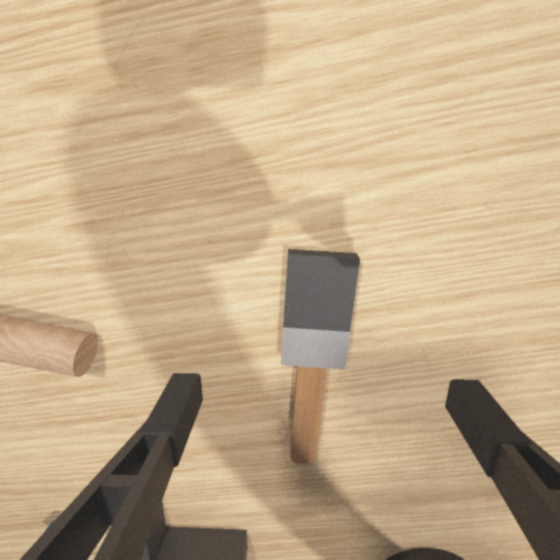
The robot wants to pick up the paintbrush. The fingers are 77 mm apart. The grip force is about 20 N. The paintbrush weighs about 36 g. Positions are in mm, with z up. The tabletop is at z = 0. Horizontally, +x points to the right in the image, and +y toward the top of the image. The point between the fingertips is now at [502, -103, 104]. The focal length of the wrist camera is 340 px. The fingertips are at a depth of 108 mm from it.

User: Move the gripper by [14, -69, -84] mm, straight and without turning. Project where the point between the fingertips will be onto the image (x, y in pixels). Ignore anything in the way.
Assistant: [330, 397]

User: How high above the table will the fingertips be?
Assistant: 20 mm

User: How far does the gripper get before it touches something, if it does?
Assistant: All the way
